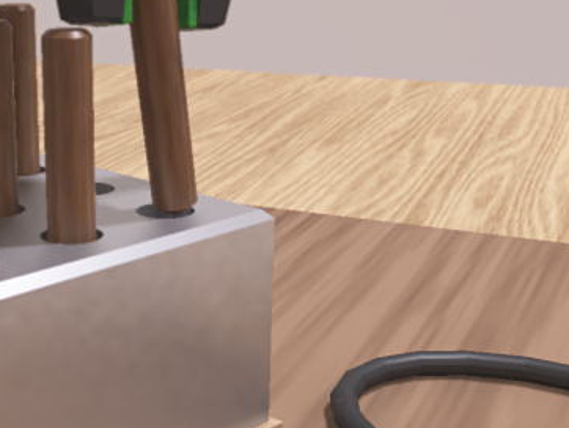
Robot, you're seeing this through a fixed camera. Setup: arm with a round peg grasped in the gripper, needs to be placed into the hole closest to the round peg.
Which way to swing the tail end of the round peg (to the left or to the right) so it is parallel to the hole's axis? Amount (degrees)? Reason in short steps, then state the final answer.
Tip at (175, 206)
30 mm back along its center line: (158, 62)
If it were straight, that would be at (175, 57)
The difference has a component of 17.4 px to the left
At about 5.21 px/mm, that's 17.4 / 5.21 = 3.3 mm
Its tail end leans asin(3.3 / 30) = 6° that way, so its tip points to the right
Answer: right, 6 deg
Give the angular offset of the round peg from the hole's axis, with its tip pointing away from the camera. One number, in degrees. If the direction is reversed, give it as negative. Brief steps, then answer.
If it were straight, the round peg would be seen about 75° from end-on
It's seen about 66° from end-on
Its tail end leans 75 - 66 = 9° nearer to the camera, so its tip points further from the camera
Answer: 9
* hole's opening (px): (165, 210)
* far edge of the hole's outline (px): (165, 202)
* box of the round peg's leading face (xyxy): [158, 199, 193, 213]
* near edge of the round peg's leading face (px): (175, 213)
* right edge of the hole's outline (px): (195, 210)
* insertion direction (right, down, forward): [0.02, 0.96, 0.29]
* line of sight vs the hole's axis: 74 deg
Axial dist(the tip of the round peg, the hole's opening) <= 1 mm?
yes
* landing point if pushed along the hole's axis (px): (175, 210)
